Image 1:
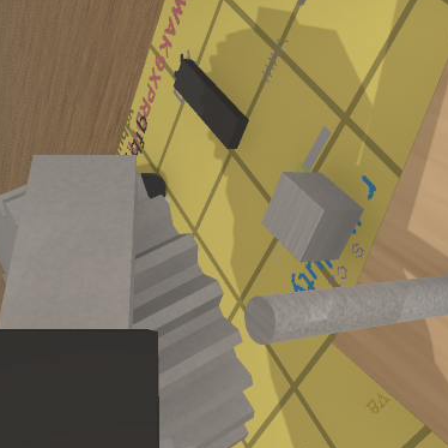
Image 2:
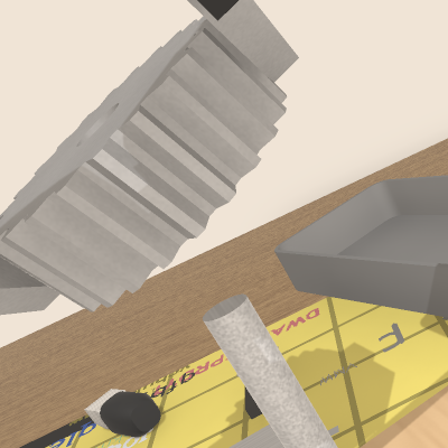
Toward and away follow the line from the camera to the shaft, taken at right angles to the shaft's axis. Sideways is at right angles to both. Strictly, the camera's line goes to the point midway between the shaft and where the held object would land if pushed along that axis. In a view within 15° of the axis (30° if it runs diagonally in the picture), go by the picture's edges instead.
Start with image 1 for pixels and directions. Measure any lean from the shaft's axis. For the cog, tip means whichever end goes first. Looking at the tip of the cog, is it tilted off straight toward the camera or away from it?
Toward
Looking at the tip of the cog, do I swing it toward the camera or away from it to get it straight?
Away
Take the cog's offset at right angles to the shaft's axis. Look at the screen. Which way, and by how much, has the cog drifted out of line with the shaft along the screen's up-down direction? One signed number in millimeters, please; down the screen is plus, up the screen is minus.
-5.2 mm
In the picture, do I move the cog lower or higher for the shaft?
Move it lower in the picture.
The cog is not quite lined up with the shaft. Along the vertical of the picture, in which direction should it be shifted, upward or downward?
Downward
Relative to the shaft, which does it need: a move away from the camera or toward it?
away
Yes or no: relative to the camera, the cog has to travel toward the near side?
No
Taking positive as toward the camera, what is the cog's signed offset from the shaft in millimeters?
+1.1 mm
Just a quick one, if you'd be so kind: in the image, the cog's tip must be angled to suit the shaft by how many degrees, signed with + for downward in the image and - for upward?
+19.6°
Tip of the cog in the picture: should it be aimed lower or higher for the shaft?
lower
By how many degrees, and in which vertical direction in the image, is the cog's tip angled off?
19.6° up
